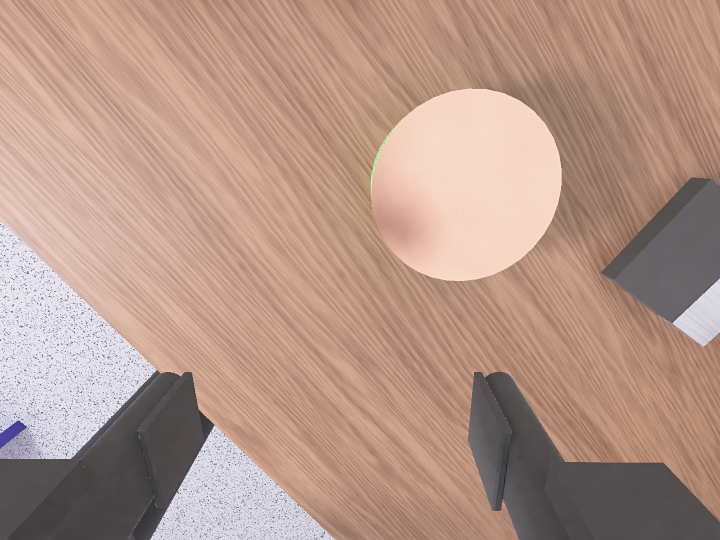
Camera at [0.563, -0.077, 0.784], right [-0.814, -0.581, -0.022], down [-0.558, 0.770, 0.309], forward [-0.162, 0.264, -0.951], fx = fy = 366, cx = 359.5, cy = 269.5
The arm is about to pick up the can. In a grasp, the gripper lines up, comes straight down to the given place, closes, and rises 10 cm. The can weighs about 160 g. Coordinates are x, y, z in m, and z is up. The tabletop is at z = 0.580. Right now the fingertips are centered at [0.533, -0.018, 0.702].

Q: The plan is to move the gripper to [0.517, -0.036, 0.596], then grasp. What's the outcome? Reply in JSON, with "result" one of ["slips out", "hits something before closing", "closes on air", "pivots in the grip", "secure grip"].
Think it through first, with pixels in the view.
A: Open fingertips: [326, 268] and [462, 267]
Their height above the table: 0.016 m
Way in: a finger hits the can at [475, 279].
Answer: {"result": "hits something before closing"}
